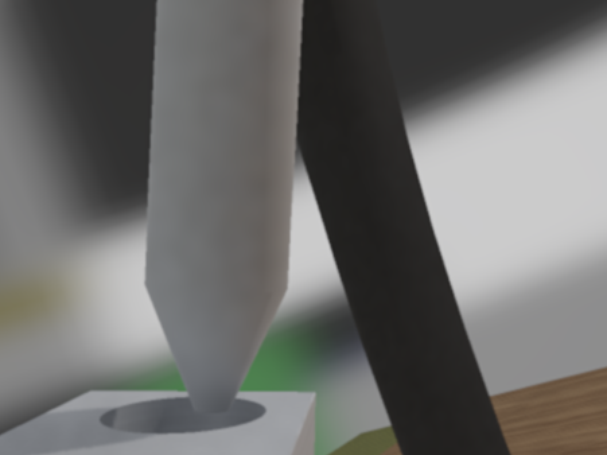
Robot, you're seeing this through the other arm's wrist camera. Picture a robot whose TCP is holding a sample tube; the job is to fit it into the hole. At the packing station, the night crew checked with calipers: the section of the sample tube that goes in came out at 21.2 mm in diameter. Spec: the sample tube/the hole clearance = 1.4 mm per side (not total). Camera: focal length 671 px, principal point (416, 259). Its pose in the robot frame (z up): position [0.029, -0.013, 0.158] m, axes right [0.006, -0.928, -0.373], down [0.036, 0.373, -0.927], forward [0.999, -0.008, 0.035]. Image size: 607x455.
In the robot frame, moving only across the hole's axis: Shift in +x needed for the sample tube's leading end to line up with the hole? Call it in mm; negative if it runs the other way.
-1.7
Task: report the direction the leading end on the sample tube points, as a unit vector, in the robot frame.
[0.06, 0.42, -0.90]
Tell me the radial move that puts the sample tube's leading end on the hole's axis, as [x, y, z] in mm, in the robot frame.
[-1.7, 3.2, 1.3]
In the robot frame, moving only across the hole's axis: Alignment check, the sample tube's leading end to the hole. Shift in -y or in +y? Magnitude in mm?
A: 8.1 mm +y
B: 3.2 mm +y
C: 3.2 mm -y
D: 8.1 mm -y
B
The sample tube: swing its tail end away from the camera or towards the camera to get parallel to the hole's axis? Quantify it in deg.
Away, 1 degree
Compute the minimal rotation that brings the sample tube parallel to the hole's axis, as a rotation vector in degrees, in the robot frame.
[-2, 1, 0]
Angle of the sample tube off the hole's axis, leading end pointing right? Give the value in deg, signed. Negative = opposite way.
-2
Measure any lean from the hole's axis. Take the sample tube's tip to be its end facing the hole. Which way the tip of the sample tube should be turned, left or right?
It should be turned to the right.
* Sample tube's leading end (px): (212, 409)
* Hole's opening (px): (186, 412)
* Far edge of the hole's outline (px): (187, 396)
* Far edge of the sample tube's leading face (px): (212, 404)
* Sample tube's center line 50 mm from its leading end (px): (228, 84)
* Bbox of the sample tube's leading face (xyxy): [194, 404, 230, 413]
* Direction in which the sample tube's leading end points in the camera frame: [-0.05, 1.00, 0.02]
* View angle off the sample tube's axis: 76 degrees
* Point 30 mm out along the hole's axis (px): (189, 215)
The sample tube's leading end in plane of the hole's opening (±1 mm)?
Yes
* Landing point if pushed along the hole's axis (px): (212, 410)
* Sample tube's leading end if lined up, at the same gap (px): (186, 411)
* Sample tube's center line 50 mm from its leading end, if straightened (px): (218, 85)
